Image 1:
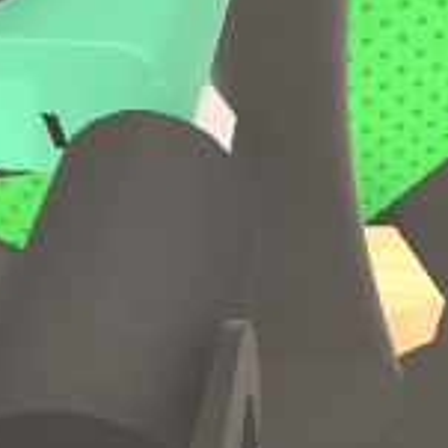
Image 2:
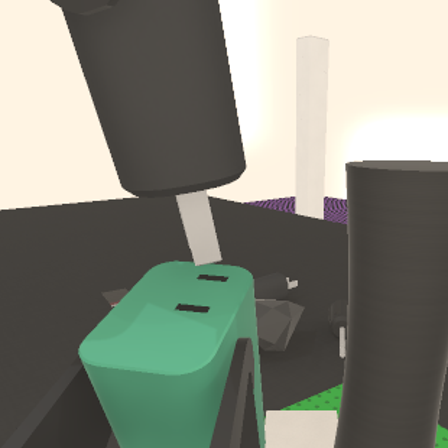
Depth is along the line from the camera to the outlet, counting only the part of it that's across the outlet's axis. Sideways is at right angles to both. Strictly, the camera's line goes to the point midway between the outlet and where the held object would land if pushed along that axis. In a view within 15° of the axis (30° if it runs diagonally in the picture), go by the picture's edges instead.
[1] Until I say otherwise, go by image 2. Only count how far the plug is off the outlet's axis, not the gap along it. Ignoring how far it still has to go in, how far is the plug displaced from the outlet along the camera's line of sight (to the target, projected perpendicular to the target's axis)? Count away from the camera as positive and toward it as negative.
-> +16.0 mm
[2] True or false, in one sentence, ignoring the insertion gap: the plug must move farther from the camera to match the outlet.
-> False, it must not move farther from the camera.
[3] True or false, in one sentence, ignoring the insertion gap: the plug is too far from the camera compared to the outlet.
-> True, it is too far from the camera.
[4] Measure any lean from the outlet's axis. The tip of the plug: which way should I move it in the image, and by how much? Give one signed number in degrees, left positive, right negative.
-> 5°
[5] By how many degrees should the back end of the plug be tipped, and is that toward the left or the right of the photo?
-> 5°, toward the right.
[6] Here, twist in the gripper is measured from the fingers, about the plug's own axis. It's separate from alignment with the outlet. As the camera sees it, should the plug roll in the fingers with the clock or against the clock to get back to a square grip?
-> with the clock
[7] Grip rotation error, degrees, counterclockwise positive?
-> +29°
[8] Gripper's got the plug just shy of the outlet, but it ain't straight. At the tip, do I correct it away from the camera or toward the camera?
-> Away
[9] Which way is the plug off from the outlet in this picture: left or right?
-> right
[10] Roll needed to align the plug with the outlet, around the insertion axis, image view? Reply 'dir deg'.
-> cw 29
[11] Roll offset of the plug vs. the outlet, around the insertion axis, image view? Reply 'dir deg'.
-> ccw 29
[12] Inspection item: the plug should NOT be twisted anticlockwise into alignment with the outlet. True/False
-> True
